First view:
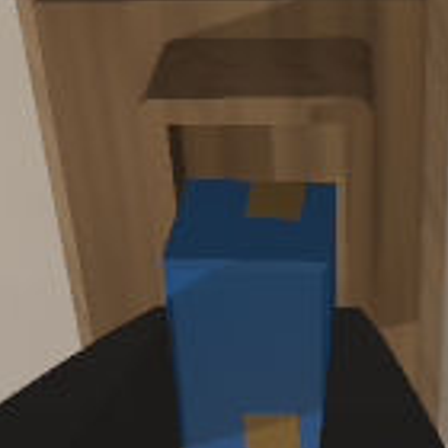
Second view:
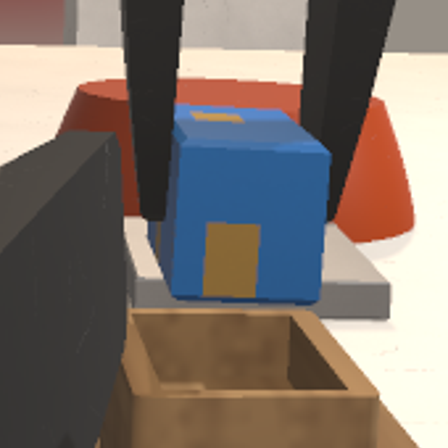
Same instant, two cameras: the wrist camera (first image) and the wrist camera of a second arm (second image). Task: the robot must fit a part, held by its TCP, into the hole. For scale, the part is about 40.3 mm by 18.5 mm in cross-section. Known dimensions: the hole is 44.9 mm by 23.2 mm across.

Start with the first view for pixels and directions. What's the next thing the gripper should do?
It's lined up and straight, so push it straight in.
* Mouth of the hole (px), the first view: (265, 269)
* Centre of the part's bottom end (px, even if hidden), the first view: (268, 310)
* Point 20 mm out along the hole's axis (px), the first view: (254, 354)
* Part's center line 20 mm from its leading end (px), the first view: (252, 405)
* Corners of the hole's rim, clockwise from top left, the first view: (166, 125), (344, 123), (349, 392), (198, 393)
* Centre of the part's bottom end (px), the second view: (227, 273)
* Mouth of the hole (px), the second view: (232, 348)
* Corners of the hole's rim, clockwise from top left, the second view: (130, 313), (290, 314), (348, 389), (162, 389)
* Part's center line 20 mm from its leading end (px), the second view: (237, 124)
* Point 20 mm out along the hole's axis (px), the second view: (239, 201)
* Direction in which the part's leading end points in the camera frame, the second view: [-0.08, 0.99, 0.12]
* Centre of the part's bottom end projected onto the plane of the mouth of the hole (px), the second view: (223, 348)
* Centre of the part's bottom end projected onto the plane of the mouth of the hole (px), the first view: (273, 269)

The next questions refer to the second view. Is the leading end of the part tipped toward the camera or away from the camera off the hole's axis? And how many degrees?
0°
